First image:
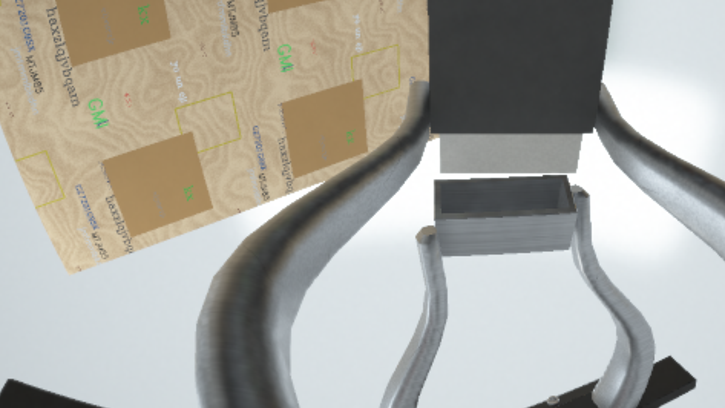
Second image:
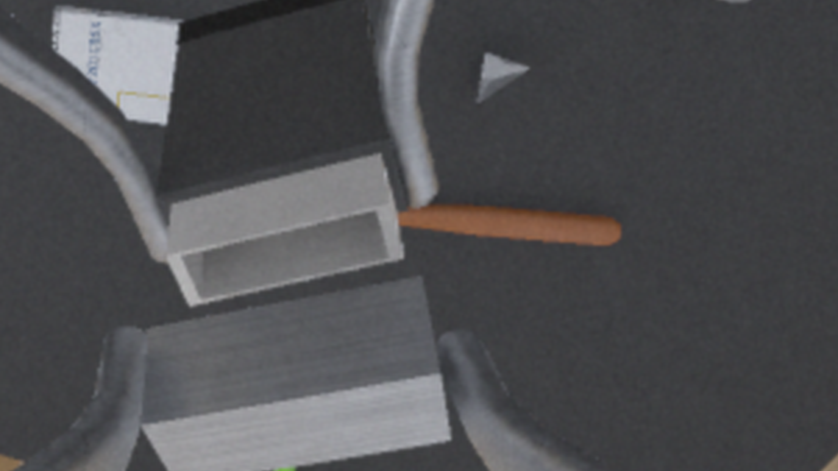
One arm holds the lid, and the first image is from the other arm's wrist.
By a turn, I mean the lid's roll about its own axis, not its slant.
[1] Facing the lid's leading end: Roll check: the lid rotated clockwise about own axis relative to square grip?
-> Yes
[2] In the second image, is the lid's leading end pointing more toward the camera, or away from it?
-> Away
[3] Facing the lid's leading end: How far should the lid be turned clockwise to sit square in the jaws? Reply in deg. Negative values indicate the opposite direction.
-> -17
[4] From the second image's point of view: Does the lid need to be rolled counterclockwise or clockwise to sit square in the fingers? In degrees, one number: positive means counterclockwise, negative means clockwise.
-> -17
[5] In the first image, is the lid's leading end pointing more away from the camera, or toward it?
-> Toward
